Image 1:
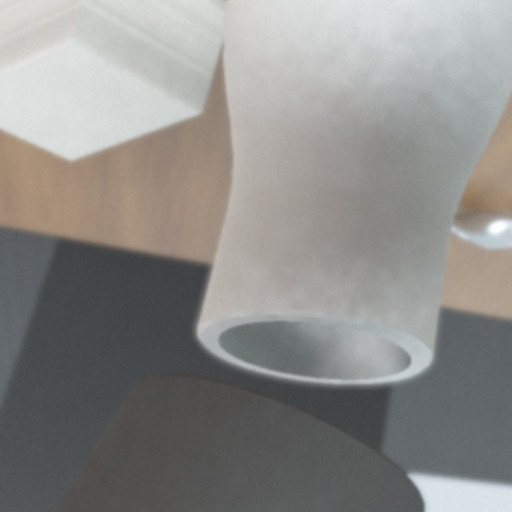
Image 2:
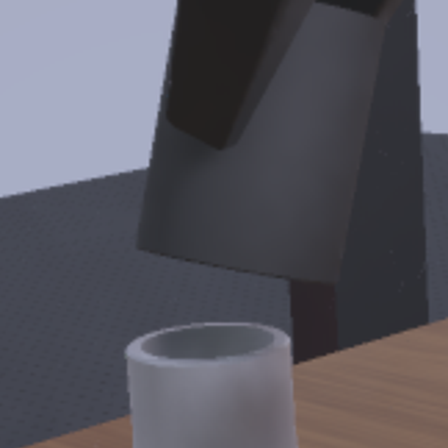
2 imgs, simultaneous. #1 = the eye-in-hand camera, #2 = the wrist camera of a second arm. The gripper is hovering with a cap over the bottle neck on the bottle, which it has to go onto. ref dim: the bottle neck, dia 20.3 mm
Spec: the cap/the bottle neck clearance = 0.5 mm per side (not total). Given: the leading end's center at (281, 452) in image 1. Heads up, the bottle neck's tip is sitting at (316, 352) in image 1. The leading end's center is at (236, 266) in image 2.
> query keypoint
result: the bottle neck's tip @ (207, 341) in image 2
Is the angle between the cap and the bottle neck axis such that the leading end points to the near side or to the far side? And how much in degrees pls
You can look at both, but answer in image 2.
9.2° to the near side

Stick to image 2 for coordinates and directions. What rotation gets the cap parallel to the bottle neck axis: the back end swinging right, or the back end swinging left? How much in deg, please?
14.2° left

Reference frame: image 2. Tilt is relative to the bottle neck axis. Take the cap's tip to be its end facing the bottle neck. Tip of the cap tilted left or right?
Left

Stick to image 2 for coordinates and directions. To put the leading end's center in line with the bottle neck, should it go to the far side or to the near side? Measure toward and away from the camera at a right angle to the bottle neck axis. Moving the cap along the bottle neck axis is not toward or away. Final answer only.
far side

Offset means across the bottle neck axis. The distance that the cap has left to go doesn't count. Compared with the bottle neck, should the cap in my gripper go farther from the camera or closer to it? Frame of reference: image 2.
It should go farther from the camera.

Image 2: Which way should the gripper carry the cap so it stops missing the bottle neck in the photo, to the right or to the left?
It should carry it to the left.

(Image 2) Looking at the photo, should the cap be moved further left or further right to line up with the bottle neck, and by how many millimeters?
Further left, 4.1 mm
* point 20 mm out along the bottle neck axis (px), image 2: (196, 179)
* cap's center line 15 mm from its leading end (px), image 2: (258, 141)
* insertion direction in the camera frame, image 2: [0.07, 0.96, 0.28]
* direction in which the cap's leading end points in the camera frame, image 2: [-0.18, 0.98, 0.12]
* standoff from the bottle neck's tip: 9.6 mm
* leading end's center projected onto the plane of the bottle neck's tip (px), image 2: (241, 343)
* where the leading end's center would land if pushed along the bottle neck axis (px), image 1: (304, 336)

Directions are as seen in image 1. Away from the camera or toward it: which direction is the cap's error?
Toward the camera.

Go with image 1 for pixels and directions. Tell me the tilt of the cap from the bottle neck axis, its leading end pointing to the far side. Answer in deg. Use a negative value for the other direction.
4.7

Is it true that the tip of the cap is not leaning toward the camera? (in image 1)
Yes

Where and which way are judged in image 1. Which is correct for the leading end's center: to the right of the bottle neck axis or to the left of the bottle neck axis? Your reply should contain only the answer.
left
